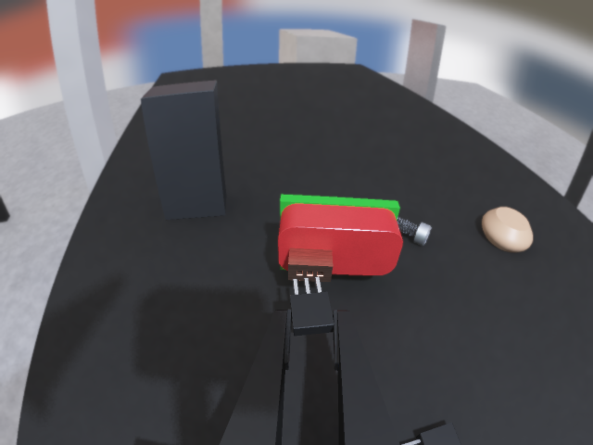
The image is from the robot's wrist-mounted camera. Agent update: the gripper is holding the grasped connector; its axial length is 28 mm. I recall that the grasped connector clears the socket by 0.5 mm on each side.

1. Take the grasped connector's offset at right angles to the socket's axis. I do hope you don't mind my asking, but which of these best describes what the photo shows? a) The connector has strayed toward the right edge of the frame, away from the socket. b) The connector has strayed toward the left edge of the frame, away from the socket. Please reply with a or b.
b
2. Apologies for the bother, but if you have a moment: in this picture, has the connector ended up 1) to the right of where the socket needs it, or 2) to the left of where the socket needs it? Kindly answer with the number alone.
2
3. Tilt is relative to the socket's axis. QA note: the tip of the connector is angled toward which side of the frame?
Left
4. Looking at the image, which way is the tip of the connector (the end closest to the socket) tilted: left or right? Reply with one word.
left
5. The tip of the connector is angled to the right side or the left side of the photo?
It is angled to the left side.
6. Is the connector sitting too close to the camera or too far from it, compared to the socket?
Too close
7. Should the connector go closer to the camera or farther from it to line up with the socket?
Farther
